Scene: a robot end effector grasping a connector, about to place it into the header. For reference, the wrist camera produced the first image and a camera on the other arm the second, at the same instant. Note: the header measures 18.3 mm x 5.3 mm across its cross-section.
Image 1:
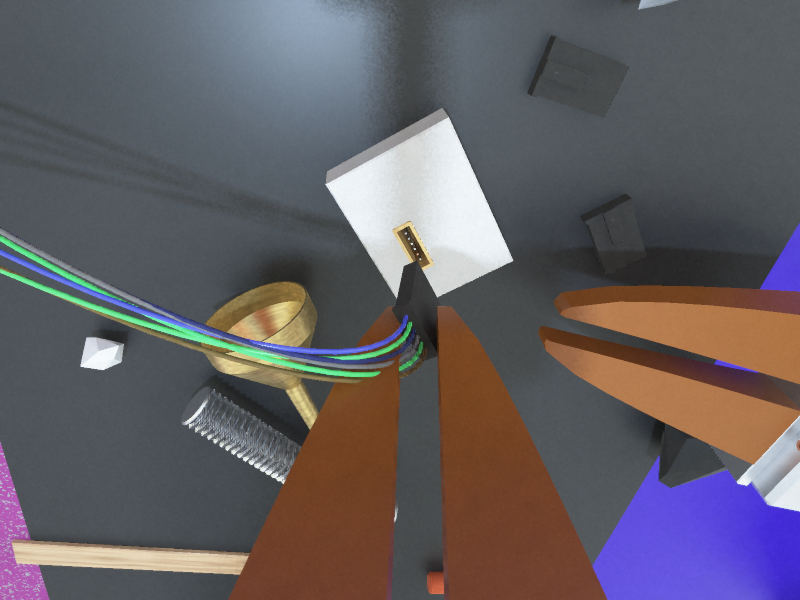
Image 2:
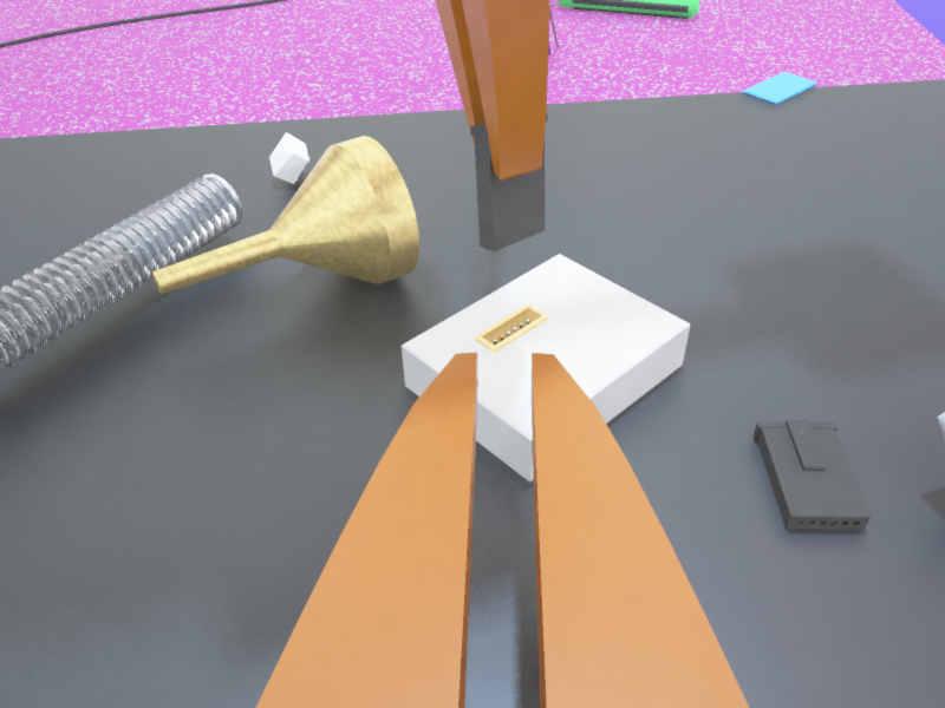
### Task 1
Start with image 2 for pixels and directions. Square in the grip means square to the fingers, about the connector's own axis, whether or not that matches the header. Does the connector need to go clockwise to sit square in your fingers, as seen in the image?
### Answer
Yes
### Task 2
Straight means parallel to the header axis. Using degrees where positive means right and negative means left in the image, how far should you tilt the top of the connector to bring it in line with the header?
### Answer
2°
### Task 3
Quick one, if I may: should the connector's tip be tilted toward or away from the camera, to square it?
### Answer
Away
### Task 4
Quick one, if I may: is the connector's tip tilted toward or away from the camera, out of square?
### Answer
Toward
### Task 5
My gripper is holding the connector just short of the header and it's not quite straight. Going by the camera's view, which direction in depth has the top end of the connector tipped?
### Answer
Away from the camera
